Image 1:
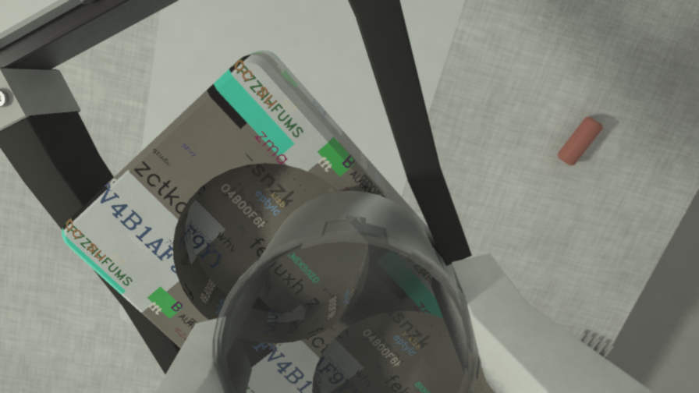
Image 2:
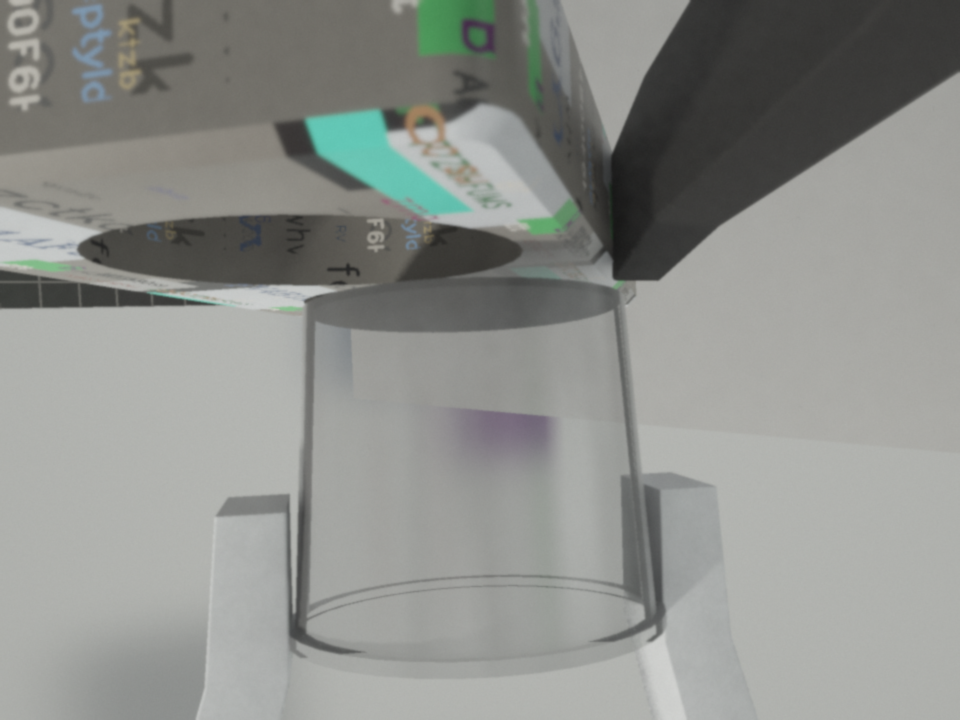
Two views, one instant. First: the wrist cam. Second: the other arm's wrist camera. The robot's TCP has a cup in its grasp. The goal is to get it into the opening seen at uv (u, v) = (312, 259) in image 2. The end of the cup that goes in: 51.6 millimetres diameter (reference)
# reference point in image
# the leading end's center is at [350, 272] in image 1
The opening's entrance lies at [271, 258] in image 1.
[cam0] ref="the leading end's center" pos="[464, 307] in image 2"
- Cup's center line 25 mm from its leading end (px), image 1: [348, 309]
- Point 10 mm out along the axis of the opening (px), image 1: [266, 272]
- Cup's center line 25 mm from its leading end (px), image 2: [470, 461]
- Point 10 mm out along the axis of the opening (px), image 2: [313, 326]
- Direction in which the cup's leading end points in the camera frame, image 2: [-0.04, -1.00, 0.08]
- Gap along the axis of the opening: 6.6 mm
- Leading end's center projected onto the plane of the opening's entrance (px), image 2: [463, 267]
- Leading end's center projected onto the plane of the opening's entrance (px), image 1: [351, 263]

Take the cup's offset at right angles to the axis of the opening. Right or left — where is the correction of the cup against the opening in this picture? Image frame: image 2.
Left

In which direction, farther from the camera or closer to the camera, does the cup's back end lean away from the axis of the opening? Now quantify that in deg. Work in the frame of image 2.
3° closer

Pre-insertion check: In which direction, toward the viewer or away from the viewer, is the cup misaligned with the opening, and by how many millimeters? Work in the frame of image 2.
Away from the viewer, 10.3 mm

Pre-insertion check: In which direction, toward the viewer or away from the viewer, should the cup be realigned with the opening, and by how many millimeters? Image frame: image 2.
Toward the viewer, 10.3 mm

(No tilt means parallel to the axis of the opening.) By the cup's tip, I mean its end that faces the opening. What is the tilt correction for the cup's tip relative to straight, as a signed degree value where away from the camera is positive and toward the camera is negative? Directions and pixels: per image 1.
-3°

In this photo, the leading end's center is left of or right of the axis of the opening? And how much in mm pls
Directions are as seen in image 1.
25.2 mm right
